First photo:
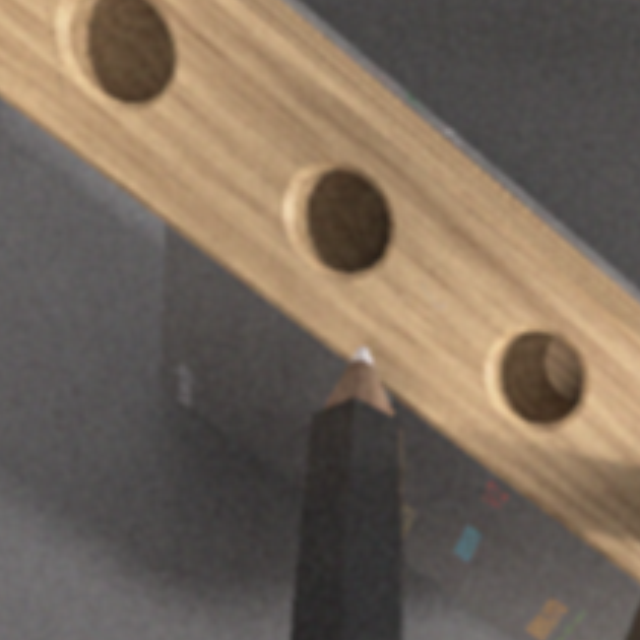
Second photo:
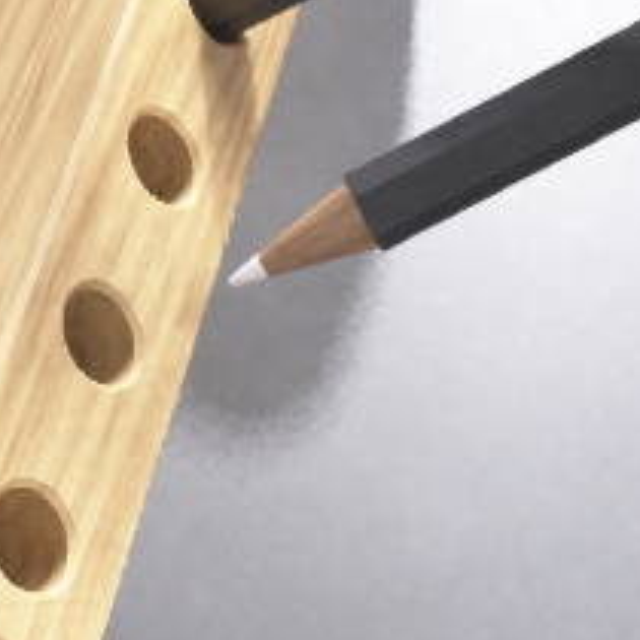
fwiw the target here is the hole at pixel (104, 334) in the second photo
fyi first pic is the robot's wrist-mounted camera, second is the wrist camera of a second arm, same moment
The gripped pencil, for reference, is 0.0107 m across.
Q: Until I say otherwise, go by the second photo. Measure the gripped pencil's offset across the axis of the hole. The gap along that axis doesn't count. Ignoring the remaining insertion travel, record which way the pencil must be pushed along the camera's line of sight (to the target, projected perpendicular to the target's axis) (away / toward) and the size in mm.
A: Toward, 16 mm
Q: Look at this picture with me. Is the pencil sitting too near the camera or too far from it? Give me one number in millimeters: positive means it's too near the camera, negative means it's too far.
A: -16 mm
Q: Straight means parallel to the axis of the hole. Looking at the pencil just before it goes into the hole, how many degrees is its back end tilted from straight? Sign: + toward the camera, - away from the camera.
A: -31°
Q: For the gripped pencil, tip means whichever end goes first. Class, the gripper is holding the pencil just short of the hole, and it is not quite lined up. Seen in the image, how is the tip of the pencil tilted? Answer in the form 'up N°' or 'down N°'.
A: down 6°
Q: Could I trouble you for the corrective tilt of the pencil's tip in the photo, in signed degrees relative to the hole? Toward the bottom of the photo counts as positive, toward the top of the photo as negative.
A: -6°
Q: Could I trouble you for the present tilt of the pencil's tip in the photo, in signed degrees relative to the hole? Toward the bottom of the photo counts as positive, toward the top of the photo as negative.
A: +6°
